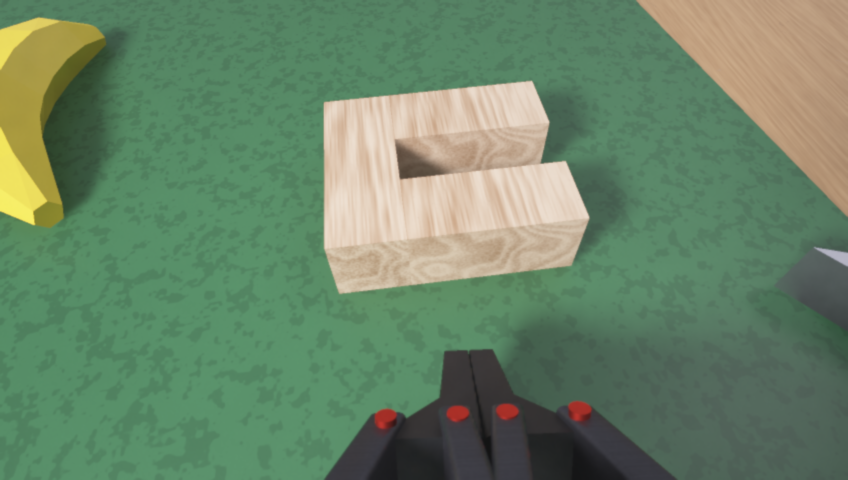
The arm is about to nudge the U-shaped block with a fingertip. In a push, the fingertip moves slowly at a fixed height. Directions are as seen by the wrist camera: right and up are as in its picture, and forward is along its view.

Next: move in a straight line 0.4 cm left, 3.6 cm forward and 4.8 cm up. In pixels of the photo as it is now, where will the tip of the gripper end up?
(447, 213)

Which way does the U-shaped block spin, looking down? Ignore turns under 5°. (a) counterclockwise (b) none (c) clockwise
b
